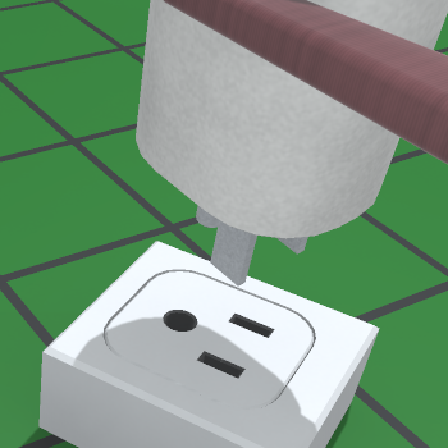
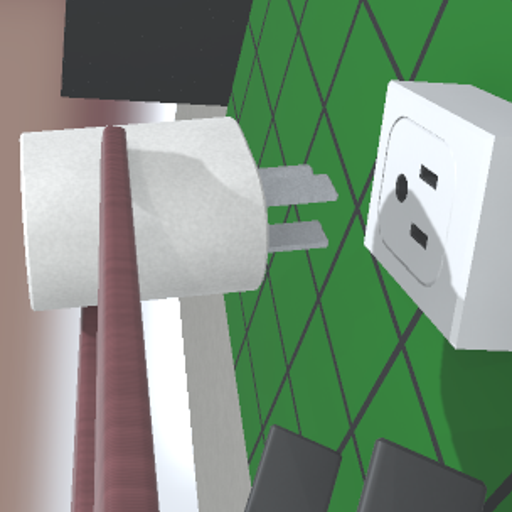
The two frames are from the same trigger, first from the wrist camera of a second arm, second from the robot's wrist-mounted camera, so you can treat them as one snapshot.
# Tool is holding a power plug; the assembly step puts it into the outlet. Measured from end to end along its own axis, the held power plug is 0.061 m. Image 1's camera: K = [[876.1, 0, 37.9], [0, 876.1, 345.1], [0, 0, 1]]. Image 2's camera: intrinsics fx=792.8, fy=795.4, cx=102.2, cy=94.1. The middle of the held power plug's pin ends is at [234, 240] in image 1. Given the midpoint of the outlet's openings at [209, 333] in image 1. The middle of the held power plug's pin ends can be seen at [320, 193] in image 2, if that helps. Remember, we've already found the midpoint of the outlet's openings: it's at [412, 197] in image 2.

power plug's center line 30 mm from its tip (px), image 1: [273, 75]
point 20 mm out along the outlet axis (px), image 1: [229, 239]
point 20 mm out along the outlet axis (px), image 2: [319, 192]
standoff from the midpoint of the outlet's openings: 20.1 mm
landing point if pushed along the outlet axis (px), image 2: [414, 198]
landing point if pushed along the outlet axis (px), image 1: [214, 334]
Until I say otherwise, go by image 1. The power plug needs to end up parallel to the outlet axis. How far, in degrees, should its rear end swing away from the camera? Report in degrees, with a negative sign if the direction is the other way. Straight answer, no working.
+7.6
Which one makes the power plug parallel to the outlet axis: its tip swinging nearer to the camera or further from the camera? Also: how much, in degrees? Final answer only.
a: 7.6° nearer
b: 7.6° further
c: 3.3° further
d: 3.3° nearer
a
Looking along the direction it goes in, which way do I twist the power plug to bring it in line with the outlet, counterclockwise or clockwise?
Twist it 21.2° counterclockwise.
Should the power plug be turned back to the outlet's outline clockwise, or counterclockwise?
counterclockwise
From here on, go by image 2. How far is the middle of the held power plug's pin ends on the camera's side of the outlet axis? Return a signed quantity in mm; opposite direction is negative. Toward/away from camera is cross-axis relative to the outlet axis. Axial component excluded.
+0.8
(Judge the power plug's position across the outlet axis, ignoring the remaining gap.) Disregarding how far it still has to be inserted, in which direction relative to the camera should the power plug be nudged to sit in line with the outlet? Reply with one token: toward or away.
away
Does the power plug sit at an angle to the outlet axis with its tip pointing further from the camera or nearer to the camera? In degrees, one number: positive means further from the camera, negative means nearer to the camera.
+0.5
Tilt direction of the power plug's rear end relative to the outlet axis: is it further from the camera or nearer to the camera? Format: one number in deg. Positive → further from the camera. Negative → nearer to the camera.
-0.5
